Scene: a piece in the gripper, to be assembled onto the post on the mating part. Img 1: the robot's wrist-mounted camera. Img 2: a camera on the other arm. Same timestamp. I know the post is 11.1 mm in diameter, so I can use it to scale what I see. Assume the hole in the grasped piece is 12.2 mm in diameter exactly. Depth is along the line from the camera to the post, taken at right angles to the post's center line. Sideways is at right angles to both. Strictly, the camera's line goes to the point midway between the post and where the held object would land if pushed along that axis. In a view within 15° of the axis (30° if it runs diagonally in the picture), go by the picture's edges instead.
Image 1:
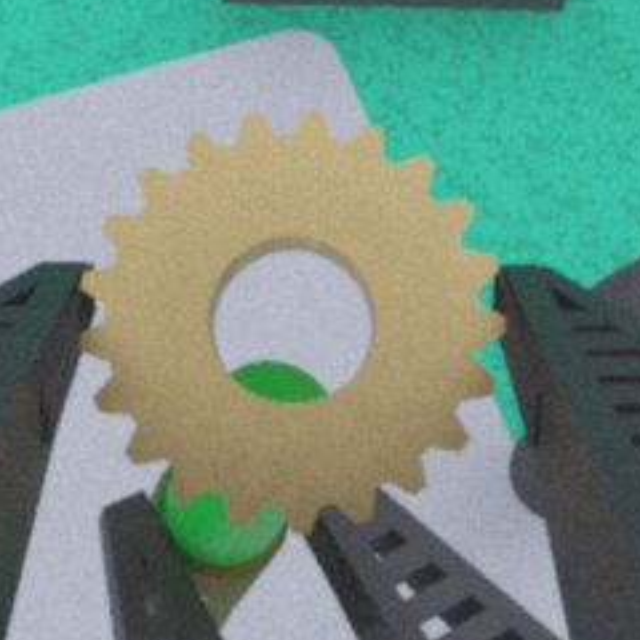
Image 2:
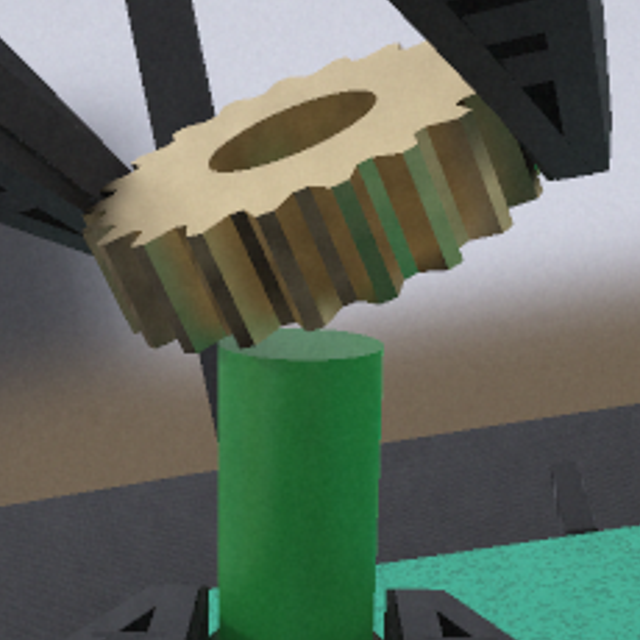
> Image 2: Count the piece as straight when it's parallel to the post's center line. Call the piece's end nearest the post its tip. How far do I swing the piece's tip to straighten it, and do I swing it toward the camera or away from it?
14°, toward the camera
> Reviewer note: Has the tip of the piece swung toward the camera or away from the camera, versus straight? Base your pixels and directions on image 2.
The tip has swung 14° away from the camera.
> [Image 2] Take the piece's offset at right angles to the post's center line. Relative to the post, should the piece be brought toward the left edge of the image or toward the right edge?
It should be brought toward the left edge.
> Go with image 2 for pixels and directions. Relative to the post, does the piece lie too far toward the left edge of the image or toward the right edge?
It lies too far toward the right edge.
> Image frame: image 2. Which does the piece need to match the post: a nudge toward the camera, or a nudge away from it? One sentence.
It needs a nudge toward the camera.
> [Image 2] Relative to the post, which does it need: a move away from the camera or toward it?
toward
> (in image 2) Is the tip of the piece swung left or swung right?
It's swung right.
